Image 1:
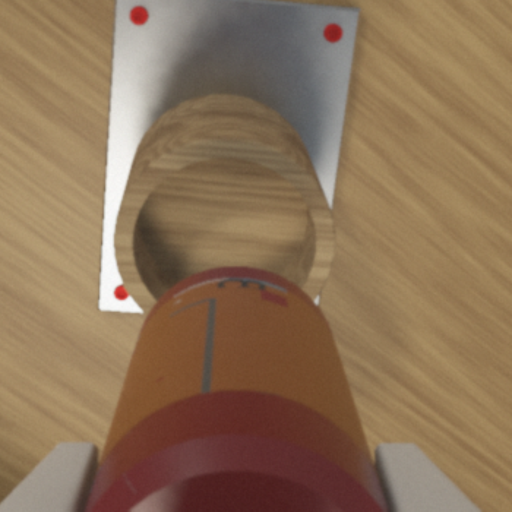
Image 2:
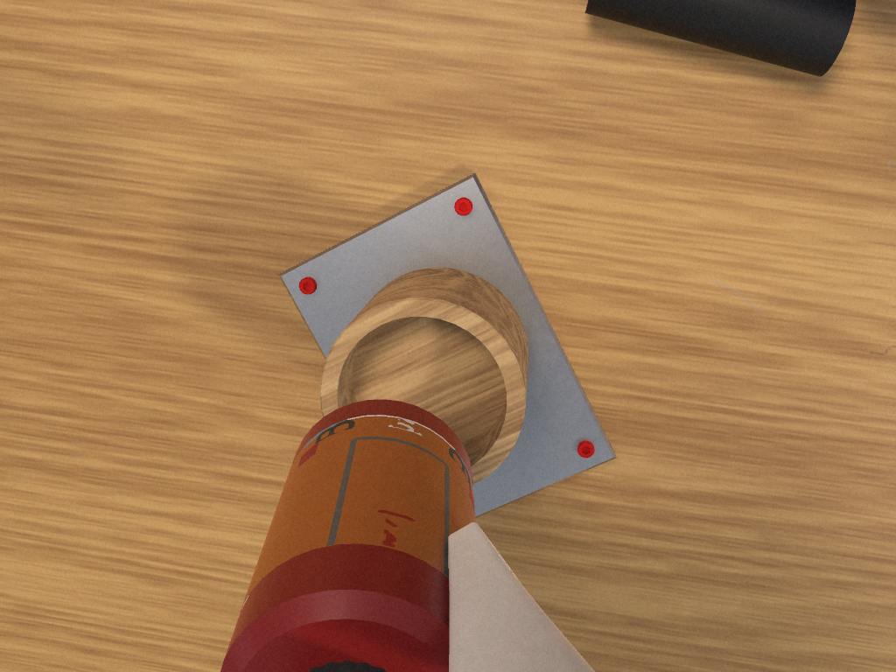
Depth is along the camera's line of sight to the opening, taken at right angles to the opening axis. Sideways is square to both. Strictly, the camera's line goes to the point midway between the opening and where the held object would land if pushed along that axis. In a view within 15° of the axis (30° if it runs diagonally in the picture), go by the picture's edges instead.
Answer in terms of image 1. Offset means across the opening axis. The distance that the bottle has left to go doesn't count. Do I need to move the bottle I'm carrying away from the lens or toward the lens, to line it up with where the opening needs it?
I need to move it toward the lens.

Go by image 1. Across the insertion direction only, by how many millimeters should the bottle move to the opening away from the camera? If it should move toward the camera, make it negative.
-1 mm

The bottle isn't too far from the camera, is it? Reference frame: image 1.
Yes, it is.

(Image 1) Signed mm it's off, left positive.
-1 mm

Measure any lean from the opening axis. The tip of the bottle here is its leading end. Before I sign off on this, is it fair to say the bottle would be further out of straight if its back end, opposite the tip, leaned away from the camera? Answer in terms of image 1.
No

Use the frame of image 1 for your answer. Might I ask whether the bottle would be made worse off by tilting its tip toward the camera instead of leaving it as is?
No
